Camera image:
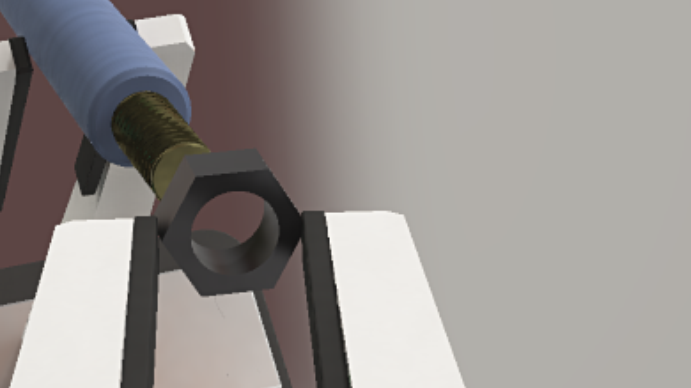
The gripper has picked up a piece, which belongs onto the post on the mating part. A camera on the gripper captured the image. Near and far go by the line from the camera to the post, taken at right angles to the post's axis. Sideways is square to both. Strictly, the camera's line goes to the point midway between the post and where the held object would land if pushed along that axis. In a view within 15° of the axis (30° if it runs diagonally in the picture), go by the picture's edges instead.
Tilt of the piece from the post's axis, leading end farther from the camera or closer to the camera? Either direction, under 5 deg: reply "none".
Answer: Farther
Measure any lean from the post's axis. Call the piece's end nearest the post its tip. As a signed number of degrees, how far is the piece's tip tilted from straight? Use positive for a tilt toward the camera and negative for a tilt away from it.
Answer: -10°
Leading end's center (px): (222, 209)
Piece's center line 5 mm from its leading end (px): (234, 233)
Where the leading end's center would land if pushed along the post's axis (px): (184, 161)
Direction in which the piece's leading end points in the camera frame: [-0.18, -0.27, 0.95]
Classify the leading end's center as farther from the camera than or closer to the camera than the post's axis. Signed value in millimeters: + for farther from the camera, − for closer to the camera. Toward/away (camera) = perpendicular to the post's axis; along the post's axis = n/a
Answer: -1.1
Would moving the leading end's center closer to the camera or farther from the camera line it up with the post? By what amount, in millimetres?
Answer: Farther, 1.1 mm
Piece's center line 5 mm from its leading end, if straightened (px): (244, 237)
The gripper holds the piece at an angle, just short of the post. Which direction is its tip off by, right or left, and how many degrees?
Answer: Right, 4 degrees
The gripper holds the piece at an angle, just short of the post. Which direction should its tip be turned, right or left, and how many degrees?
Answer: Left, 4 degrees
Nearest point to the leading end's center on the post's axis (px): (222, 223)
